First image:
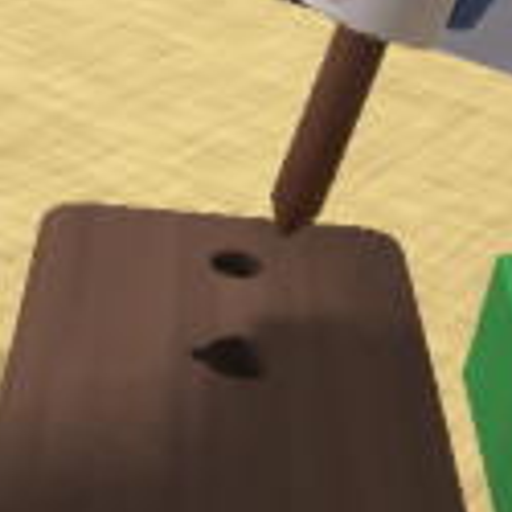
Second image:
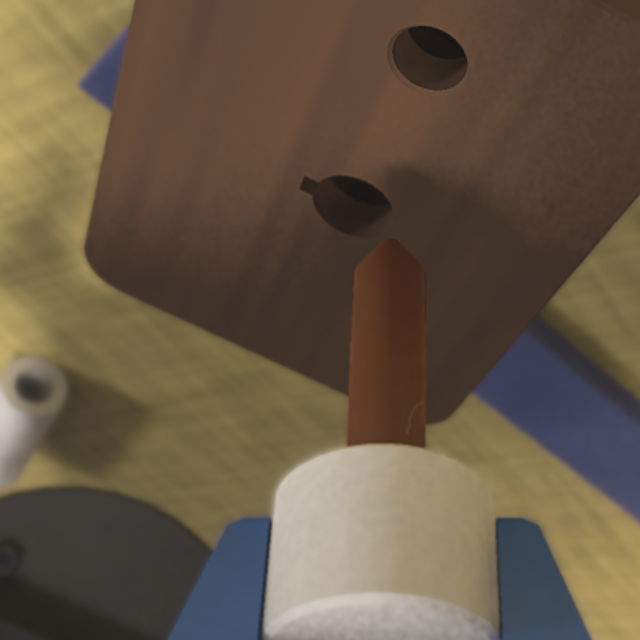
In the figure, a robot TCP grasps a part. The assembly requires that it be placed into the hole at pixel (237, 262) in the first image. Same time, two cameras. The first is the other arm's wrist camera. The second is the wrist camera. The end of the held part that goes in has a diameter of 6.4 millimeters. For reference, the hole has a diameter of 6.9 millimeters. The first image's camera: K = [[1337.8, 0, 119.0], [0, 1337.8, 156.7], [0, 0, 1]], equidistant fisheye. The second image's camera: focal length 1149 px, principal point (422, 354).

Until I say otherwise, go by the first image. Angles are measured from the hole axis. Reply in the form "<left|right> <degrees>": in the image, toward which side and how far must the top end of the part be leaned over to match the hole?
left 13
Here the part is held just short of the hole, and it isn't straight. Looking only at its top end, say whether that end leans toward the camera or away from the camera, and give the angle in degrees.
Away from the camera, 8°
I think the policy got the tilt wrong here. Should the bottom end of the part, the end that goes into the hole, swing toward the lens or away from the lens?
away
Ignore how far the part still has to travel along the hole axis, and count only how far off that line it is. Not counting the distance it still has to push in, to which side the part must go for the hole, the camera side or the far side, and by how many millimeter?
To the far side, 11.1 mm.
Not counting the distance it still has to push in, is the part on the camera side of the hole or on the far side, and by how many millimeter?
On the camera side, 11.1 mm.
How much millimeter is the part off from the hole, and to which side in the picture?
5.2 mm to the right
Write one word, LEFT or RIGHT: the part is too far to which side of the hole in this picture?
RIGHT
